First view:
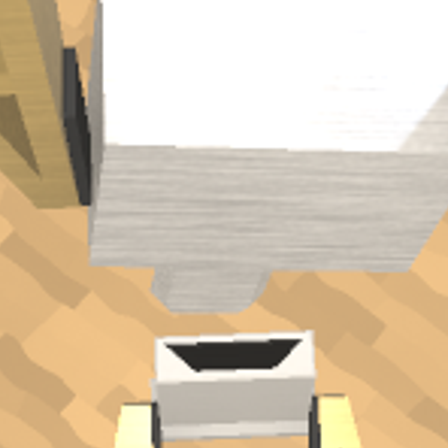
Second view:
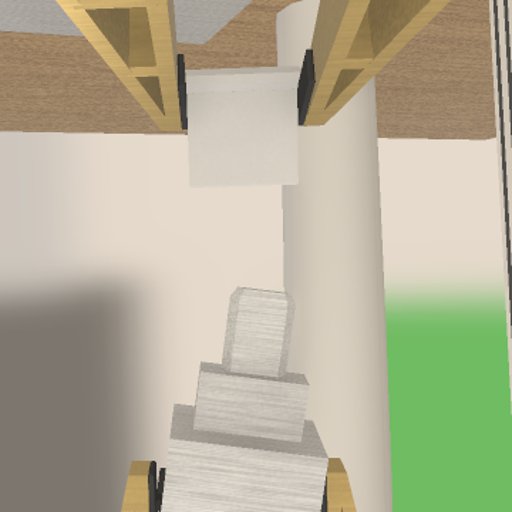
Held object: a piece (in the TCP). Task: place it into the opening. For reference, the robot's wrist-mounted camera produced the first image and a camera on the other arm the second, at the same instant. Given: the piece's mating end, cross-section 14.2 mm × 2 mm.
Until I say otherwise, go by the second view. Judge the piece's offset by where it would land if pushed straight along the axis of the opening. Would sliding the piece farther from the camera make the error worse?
No
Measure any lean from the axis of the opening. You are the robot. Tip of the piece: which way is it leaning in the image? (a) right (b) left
a
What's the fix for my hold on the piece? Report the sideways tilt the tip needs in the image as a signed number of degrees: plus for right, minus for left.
-8°
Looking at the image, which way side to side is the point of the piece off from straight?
Right
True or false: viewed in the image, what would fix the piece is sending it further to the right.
False
